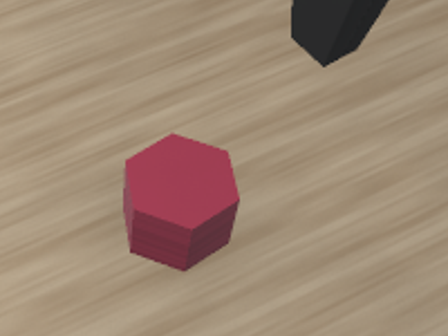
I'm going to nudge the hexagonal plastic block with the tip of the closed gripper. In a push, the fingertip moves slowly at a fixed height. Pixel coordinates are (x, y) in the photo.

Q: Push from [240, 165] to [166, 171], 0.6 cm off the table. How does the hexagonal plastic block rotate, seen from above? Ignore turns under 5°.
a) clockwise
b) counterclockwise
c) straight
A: b
